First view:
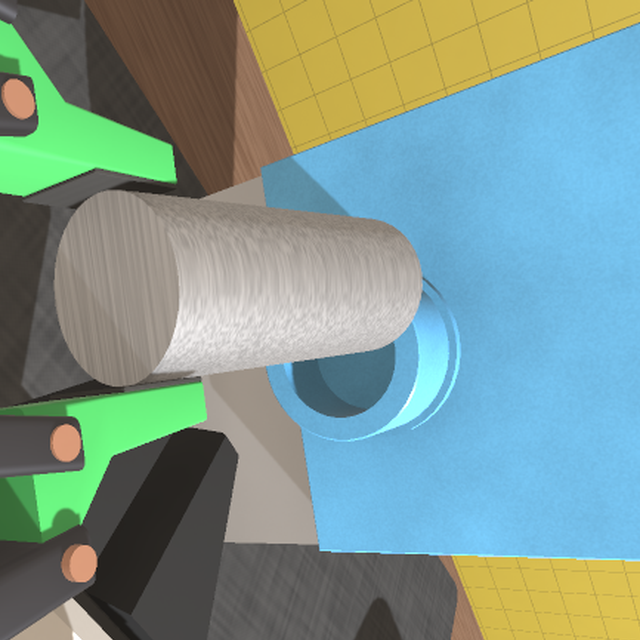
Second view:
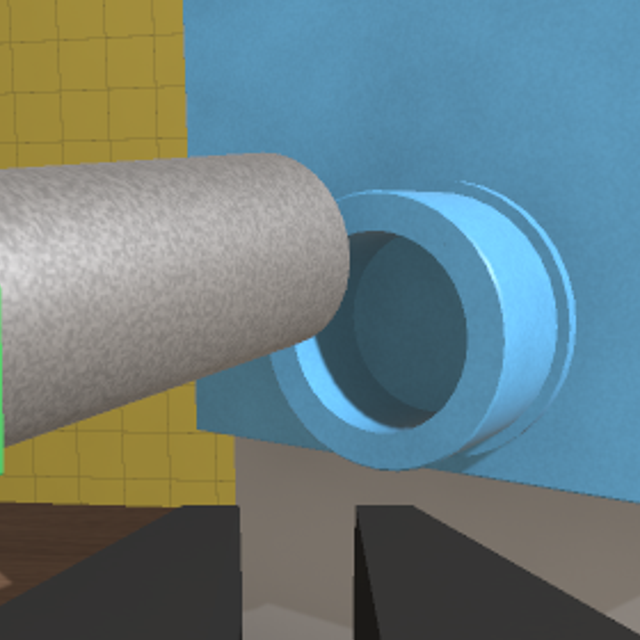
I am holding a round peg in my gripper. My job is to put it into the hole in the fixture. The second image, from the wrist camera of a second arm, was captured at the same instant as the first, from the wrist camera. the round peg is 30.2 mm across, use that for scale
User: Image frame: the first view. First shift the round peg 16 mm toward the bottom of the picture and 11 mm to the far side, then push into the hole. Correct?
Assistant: Not yet. Swing the round peg's back end 5 degrees to the near side, pivoting on its leading end. Then make that move, and push it straight in.
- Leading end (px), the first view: (361, 285)
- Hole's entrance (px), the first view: (336, 356)
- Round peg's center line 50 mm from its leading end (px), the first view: (216, 288)
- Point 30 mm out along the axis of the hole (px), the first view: (271, 365)
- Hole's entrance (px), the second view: (374, 332)
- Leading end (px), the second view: (268, 251)
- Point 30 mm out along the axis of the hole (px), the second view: (248, 359)
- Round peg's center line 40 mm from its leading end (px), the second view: (61, 293)
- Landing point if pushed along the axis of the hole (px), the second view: (294, 249)
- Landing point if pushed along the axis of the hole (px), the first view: (373, 286)

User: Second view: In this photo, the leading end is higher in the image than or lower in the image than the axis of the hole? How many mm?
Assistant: Higher, 15 mm

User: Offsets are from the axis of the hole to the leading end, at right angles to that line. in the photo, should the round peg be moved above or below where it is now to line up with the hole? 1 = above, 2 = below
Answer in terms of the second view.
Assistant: 2
